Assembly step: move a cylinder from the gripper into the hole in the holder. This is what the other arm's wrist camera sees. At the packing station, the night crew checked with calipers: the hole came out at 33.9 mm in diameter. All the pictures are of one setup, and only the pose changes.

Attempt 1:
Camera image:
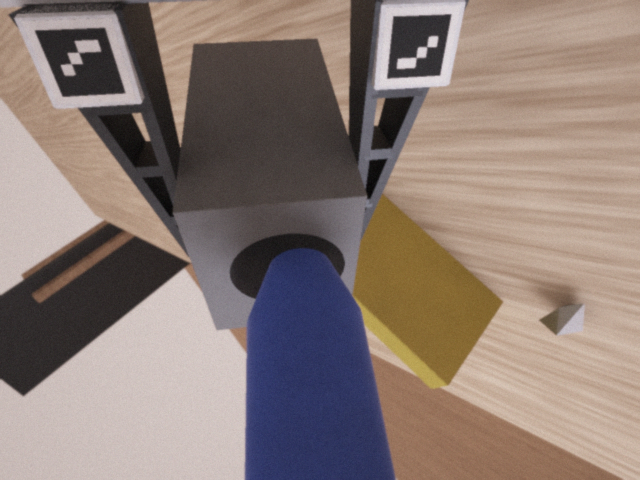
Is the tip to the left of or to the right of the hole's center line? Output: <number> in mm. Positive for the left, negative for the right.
-3

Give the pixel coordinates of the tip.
(300, 268)

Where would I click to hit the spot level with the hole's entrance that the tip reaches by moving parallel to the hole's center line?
(298, 260)

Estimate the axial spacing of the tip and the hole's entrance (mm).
3

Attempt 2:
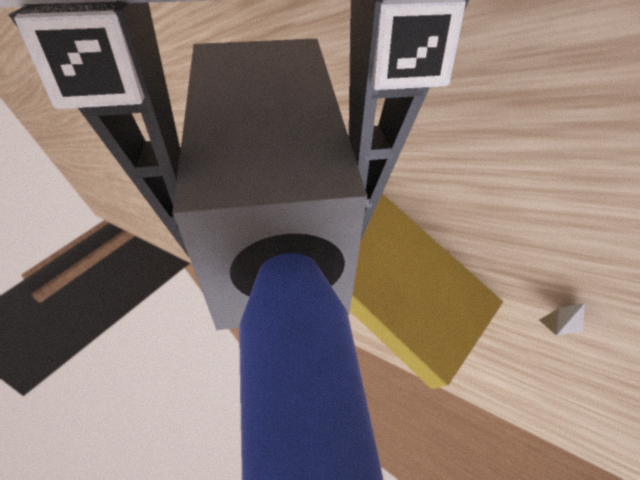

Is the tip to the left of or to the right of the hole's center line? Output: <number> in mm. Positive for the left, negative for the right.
0

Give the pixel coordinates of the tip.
(288, 271)

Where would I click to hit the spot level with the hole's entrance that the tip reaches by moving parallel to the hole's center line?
(288, 271)

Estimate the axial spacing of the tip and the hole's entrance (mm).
0

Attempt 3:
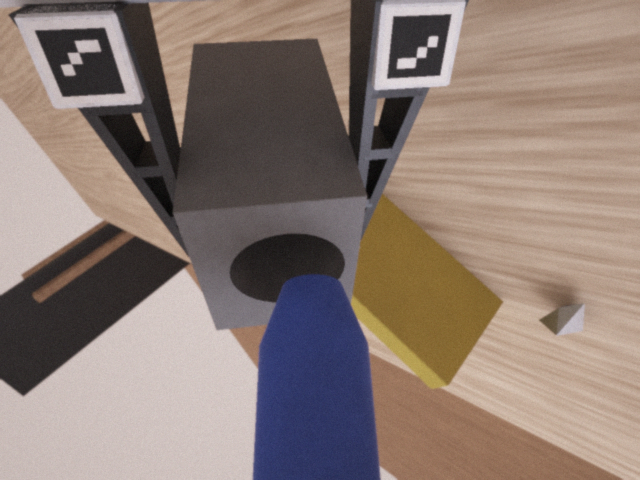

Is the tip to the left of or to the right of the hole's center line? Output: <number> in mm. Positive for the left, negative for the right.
-6

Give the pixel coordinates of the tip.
(312, 287)

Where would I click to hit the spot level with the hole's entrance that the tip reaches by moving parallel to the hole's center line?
(310, 272)

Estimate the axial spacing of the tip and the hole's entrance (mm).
6

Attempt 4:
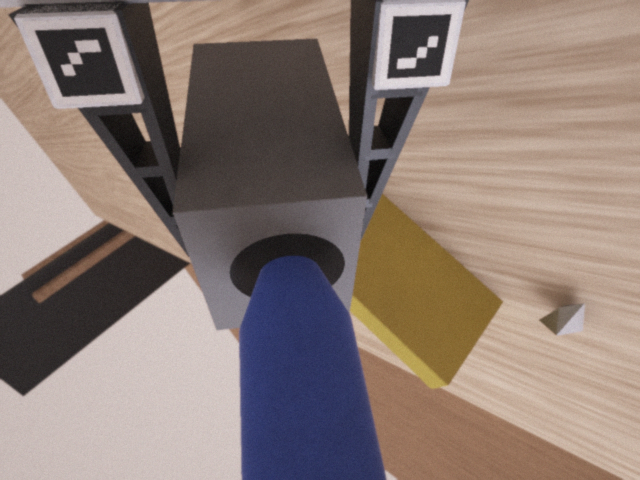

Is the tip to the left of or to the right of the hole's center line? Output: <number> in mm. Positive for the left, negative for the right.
0

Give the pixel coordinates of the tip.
(289, 274)

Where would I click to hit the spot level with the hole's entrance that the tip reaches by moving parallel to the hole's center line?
(288, 266)

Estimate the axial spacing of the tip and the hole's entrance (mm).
3

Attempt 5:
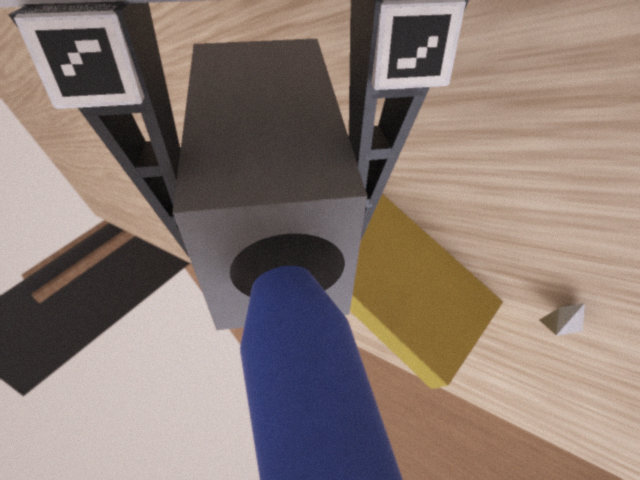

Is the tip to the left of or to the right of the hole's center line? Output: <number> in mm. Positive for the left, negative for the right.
2

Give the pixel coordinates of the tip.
(282, 284)

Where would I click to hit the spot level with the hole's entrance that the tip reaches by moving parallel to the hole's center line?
(281, 271)

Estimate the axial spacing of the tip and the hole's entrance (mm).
4

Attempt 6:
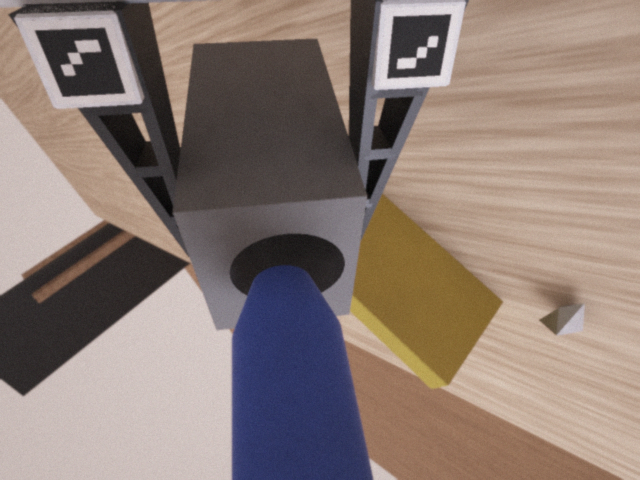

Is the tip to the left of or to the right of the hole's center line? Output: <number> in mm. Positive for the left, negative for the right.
2

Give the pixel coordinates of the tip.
(282, 284)

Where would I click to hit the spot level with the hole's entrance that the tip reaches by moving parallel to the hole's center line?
(281, 277)

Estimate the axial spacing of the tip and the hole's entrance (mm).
2

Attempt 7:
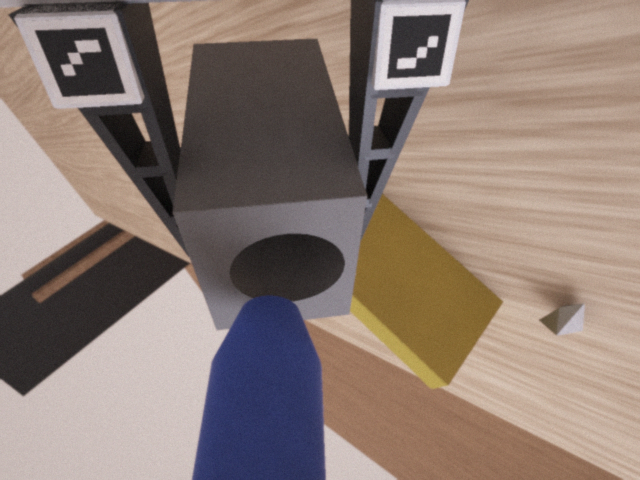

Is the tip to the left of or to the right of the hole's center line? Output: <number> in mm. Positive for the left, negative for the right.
6

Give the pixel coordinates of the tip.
(270, 313)

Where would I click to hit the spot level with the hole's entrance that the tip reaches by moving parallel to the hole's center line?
(268, 290)

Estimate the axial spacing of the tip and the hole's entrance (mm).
8

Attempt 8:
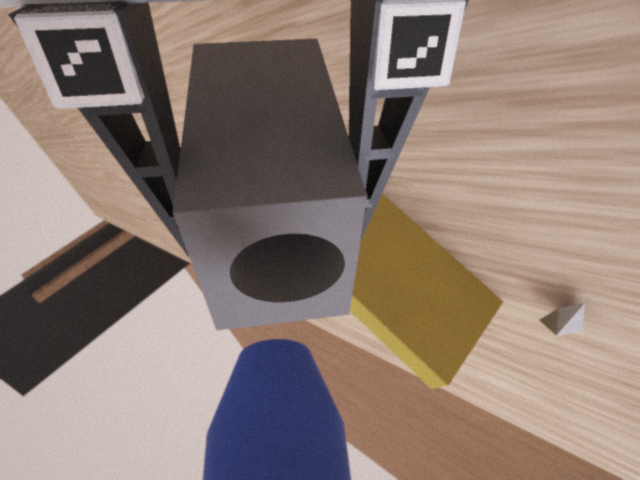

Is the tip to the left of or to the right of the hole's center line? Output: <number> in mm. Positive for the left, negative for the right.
6

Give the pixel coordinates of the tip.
(275, 356)

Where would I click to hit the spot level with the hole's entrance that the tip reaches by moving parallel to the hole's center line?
(268, 266)

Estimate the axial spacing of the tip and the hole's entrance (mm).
28
